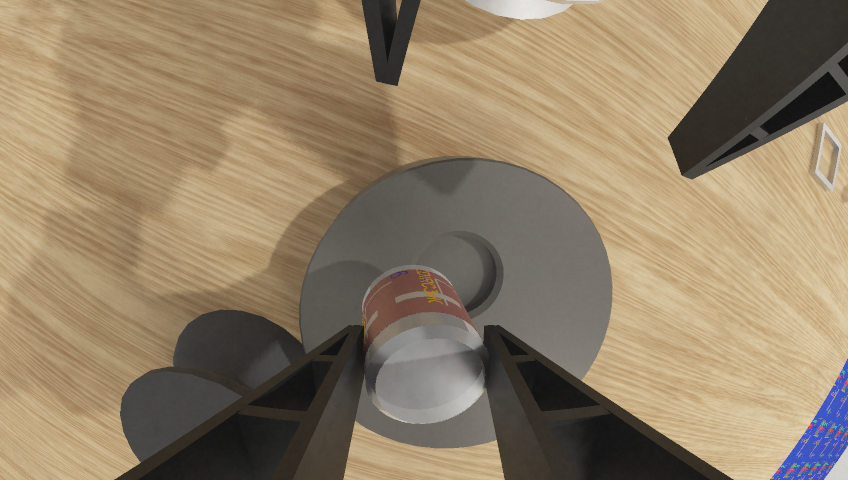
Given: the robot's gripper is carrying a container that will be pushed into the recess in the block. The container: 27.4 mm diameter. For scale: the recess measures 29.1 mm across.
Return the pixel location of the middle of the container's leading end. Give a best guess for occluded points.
(409, 306)
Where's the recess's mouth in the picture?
(456, 278)
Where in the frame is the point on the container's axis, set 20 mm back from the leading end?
(420, 344)
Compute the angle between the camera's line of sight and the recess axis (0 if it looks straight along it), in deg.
22
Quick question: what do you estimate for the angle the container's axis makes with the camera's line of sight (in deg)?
29
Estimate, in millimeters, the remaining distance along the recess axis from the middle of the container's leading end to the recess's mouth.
19.9 mm
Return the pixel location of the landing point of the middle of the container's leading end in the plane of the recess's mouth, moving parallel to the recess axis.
(406, 282)
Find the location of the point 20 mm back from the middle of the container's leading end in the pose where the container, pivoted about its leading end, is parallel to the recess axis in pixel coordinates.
(413, 339)
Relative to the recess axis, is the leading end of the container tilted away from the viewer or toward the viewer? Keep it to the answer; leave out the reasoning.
Toward
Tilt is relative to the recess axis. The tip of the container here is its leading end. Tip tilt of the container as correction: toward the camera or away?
As correction, the tip should be tilted 6° away from the camera.
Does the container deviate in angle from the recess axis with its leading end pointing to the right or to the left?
Left
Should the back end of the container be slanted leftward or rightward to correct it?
It should be slanted leftward.
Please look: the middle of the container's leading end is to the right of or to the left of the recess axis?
Left
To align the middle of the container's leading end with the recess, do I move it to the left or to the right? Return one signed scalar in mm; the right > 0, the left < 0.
16.6
